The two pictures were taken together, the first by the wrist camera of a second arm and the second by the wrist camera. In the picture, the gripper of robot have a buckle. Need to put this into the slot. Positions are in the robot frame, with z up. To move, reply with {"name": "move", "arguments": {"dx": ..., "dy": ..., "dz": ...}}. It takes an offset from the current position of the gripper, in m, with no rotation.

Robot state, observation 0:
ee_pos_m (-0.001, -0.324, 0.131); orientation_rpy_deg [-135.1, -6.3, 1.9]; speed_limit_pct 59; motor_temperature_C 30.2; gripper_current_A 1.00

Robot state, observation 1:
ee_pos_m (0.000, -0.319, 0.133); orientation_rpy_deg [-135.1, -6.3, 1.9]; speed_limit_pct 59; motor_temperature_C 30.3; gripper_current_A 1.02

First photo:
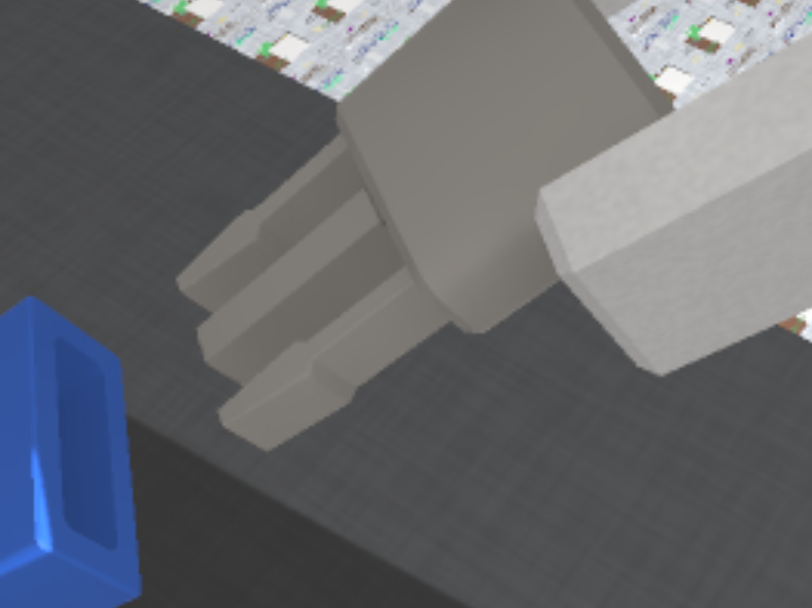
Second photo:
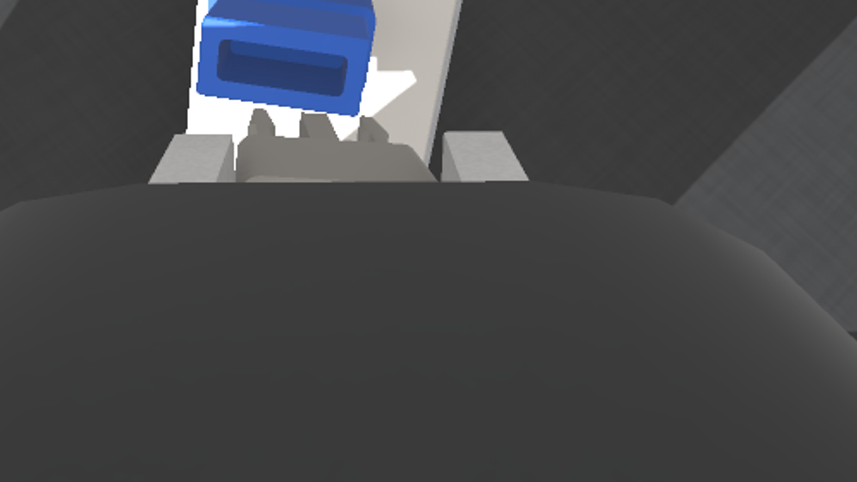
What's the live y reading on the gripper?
-0.319 m
